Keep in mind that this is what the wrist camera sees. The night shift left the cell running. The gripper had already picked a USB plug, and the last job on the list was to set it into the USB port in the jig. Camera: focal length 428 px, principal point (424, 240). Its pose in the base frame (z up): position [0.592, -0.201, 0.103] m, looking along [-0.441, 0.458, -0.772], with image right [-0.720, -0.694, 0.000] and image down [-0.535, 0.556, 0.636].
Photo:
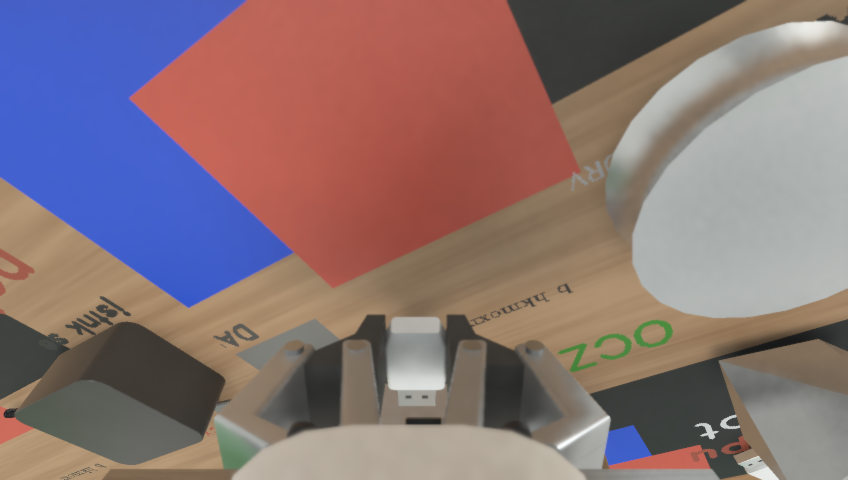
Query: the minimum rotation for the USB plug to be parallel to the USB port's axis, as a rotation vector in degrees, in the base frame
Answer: [0, 0, 0]

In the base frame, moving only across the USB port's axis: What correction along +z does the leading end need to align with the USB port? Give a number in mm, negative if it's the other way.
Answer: -1.0

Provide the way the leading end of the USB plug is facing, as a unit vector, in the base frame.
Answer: [-0.69, 0.72, 0.00]

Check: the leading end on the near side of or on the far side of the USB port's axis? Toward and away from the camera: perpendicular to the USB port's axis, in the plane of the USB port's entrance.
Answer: near side

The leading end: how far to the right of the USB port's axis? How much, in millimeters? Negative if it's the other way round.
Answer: -2.2

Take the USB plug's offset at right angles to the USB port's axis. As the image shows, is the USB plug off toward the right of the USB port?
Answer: No

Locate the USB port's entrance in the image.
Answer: (423, 425)

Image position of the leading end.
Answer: (417, 400)

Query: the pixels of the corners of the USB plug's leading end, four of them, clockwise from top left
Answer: (399, 393), (435, 393), (435, 406), (398, 406)

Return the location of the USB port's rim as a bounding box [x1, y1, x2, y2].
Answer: [406, 418, 441, 432]

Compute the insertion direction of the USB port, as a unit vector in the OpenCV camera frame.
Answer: [0.00, 0.77, 0.64]

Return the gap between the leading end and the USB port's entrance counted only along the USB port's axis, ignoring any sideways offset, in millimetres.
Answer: 18.8 mm

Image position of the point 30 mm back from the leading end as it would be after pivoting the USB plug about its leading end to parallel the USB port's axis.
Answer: (415, 344)

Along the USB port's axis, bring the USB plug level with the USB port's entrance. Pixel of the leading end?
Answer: (417, 428)
